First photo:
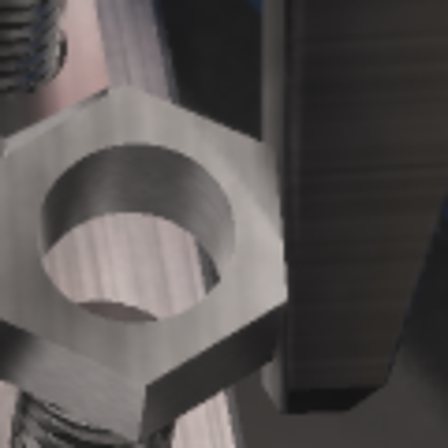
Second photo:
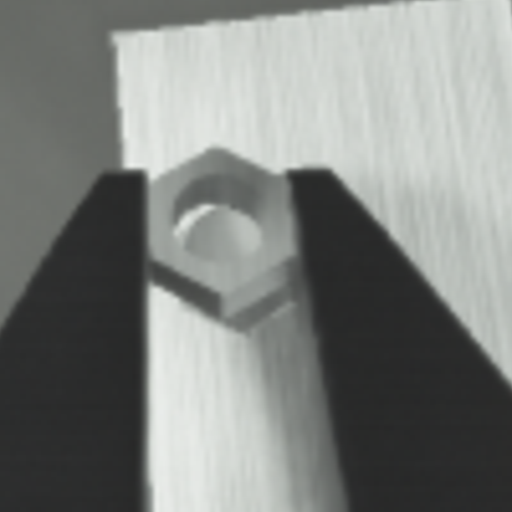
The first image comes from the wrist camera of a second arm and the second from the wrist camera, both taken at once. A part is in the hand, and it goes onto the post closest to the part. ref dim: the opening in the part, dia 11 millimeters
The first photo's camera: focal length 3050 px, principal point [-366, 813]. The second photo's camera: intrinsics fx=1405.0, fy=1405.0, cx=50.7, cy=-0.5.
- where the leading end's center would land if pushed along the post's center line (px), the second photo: [220, 251]

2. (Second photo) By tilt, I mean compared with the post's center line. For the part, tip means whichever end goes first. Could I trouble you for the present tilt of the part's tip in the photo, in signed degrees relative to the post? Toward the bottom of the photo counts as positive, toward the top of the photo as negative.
+15°
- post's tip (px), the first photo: [106, 359]
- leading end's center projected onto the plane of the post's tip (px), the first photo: [116, 351]
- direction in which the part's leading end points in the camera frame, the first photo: [0.10, 0.27, 0.96]

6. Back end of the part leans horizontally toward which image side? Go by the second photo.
Right

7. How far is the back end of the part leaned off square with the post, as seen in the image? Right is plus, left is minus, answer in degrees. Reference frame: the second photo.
5°
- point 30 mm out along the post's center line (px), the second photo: [209, 208]
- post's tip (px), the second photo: [226, 246]

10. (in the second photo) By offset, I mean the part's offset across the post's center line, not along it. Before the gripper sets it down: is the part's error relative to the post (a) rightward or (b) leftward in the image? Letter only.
b

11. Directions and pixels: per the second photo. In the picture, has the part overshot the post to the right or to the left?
It has overshot to the left.

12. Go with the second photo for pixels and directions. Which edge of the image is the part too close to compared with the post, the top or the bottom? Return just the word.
bottom

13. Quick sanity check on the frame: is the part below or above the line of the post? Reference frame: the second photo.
Below
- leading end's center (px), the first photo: [127, 298]
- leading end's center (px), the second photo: [218, 246]
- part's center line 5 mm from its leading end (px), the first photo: [132, 260]
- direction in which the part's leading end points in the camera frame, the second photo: [0.08, 0.54, 0.84]
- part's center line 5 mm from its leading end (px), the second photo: [219, 229]
